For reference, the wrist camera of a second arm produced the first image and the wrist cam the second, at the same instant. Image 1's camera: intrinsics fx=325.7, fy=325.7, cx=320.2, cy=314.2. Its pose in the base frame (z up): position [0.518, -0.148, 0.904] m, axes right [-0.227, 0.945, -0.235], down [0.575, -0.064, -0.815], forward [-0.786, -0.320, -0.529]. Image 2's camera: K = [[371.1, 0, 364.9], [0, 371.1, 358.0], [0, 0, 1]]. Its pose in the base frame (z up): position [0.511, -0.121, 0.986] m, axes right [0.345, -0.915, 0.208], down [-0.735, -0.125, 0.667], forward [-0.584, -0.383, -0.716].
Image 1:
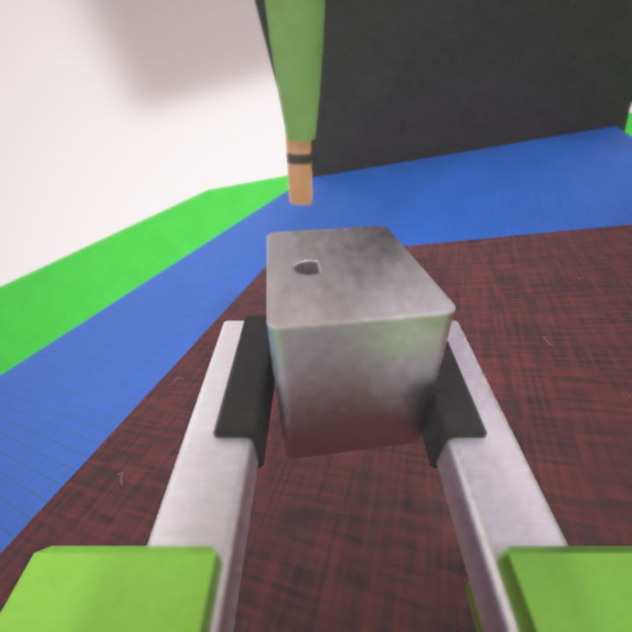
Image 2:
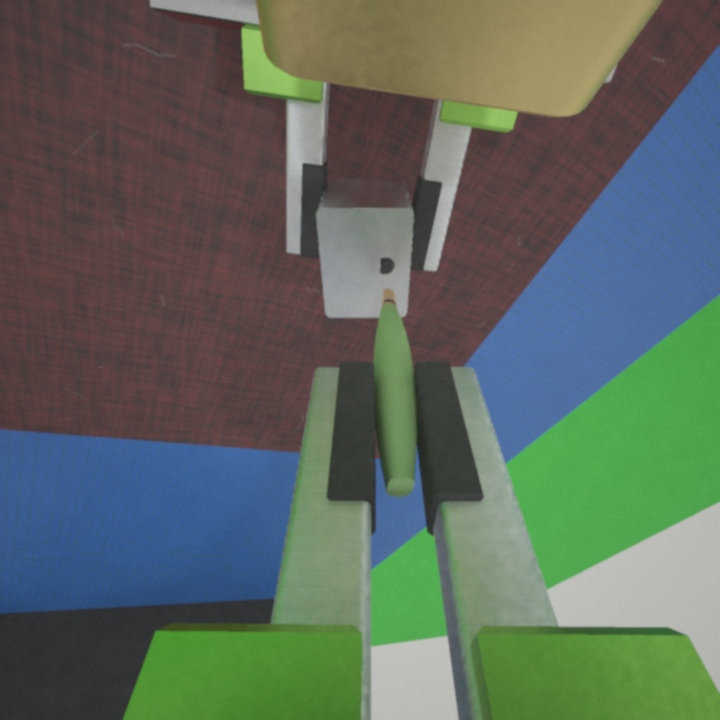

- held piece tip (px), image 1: (303,201)
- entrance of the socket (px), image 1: (309,267)
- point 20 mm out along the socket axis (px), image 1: (305,153)
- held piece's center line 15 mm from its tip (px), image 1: (299,104)
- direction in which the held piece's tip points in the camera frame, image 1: [0.01, 0.82, 0.57]
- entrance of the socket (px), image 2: (385,266)
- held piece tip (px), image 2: (386,295)
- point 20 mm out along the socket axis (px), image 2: (387,297)
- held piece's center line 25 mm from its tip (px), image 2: (390,343)
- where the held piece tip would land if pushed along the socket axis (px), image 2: (385,278)
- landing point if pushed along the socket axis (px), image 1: (306,257)
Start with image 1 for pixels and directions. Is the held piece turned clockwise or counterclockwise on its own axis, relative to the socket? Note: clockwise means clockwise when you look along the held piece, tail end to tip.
clockwise
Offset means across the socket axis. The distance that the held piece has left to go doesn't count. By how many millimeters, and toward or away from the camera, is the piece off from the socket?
4.4 mm away from the camera.
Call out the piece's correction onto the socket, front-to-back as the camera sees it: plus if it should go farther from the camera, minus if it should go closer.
-4.4 mm
